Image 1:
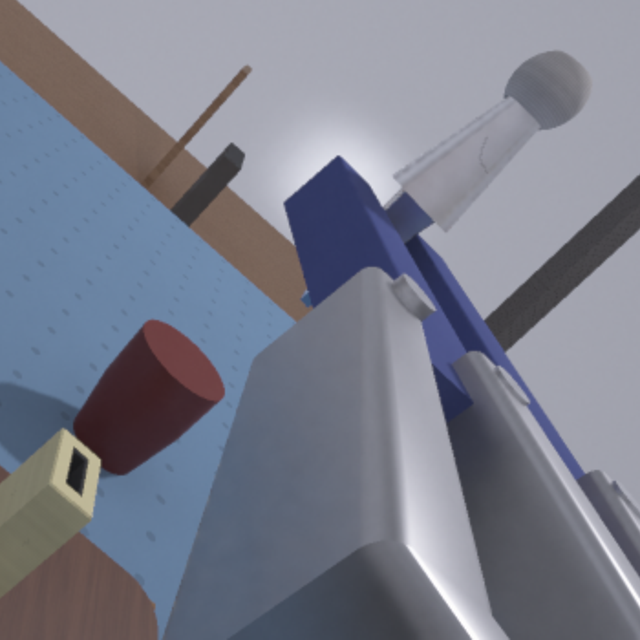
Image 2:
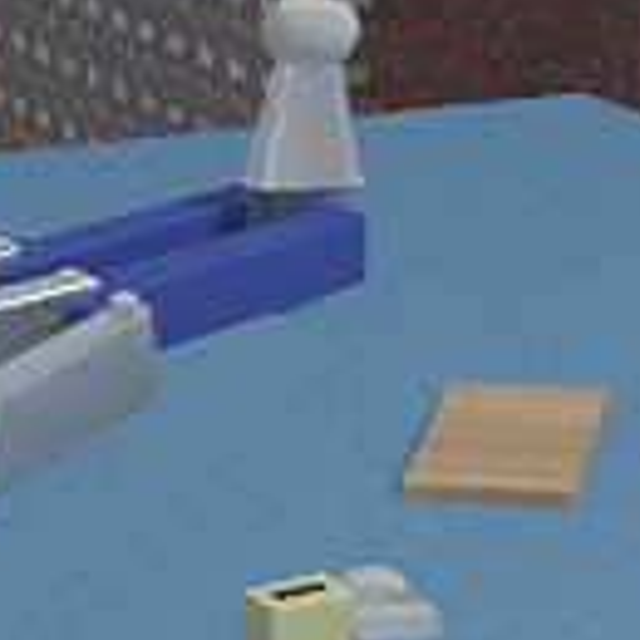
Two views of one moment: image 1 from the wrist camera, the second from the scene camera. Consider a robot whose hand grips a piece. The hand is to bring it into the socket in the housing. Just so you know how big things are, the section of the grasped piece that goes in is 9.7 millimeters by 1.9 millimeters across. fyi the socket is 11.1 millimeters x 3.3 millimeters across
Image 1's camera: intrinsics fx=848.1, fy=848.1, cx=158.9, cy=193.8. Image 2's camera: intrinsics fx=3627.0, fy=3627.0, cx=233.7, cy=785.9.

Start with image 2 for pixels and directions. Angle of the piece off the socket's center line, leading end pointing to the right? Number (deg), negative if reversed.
0

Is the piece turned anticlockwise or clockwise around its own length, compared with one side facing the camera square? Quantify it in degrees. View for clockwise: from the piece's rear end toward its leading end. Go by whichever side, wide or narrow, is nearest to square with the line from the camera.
Can't tell exactly from this view: probably between 13° clockwise and 30° anticlockwise. A closer look or another angle would help.

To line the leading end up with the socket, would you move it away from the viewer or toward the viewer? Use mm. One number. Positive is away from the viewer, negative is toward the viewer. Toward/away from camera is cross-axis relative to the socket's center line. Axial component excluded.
+5

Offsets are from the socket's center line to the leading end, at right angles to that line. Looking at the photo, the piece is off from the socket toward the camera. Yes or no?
Yes

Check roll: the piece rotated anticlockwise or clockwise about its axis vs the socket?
Clockwise

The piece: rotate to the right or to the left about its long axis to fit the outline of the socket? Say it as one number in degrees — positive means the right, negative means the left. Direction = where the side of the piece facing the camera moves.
+19

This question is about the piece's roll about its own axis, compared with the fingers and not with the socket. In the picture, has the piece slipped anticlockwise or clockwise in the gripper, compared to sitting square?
clockwise
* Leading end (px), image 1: [306, 299]
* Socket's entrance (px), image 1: [77, 470]
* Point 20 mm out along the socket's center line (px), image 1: [149, 407]
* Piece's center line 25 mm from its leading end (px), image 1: [417, 203]
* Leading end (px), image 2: [296, 311]
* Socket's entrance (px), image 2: [298, 590]
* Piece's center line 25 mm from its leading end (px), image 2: [302, 179]
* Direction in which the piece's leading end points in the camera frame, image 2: [-0.04, 0.90, 0.44]
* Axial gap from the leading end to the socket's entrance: 57 mm
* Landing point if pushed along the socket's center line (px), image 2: [282, 599]
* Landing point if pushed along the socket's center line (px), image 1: [82, 493]

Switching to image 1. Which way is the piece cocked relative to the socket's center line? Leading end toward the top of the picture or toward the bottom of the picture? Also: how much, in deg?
0°
